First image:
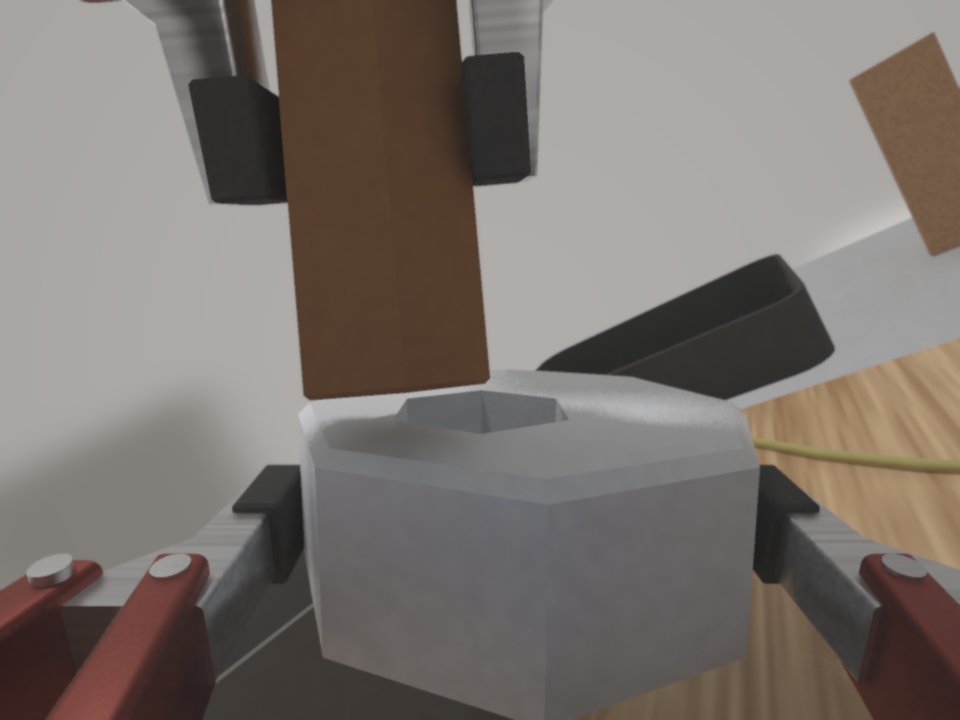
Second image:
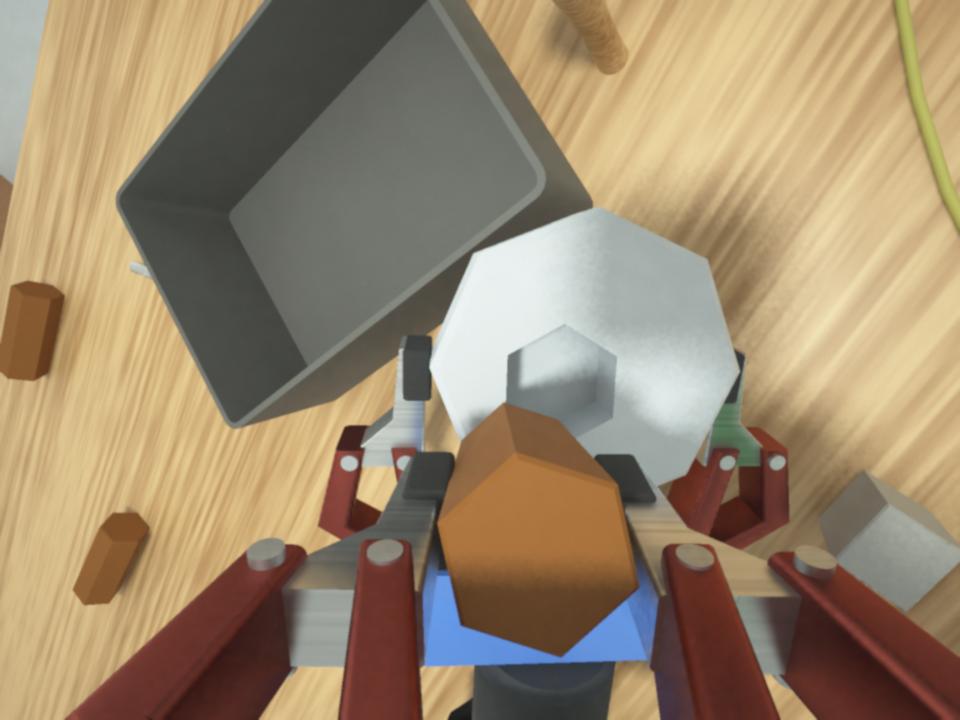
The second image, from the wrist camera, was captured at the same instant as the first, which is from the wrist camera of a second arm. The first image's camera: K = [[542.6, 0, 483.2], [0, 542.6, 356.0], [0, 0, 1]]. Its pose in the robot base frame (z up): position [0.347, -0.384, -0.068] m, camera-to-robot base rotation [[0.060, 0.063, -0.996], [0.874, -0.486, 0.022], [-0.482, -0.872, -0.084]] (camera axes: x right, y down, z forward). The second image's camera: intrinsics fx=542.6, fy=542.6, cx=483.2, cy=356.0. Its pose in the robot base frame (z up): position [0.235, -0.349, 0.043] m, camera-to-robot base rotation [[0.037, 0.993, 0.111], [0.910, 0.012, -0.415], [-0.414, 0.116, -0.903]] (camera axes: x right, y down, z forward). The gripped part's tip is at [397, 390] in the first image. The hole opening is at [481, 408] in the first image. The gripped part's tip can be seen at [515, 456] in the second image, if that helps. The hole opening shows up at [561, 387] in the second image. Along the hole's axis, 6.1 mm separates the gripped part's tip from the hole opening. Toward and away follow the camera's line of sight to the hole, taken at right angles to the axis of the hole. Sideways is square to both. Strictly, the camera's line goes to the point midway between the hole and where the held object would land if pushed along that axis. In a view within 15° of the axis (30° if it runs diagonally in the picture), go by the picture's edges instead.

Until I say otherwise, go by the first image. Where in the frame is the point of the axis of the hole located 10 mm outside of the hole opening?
[481, 348]
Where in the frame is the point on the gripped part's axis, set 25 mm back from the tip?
[381, 209]
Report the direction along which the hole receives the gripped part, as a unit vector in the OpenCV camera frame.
[0.00, 0.99, 0.13]
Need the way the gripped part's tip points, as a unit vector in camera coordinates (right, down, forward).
[0.09, 1.00, -0.02]
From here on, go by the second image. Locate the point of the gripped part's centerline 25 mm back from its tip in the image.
[521, 484]
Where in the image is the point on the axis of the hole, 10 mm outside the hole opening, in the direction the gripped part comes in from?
[570, 397]
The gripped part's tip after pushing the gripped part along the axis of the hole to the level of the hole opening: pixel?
[512, 448]
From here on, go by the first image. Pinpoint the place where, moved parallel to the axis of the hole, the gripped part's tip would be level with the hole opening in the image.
[397, 434]
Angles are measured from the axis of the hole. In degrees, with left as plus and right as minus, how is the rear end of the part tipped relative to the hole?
+4°
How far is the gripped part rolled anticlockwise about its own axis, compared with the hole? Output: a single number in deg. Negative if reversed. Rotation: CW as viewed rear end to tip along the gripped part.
14
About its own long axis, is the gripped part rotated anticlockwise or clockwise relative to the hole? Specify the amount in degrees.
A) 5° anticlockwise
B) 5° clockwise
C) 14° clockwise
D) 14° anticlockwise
D
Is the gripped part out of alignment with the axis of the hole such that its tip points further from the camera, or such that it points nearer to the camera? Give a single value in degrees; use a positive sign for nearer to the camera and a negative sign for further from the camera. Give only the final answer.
9
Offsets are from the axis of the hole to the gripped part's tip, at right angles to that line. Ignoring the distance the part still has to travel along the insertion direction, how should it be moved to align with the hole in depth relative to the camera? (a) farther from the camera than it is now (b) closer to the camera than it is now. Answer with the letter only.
a
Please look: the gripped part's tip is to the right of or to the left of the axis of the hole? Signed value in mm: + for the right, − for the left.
-12.6
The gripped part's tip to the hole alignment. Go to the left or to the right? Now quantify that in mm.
12.6 mm right
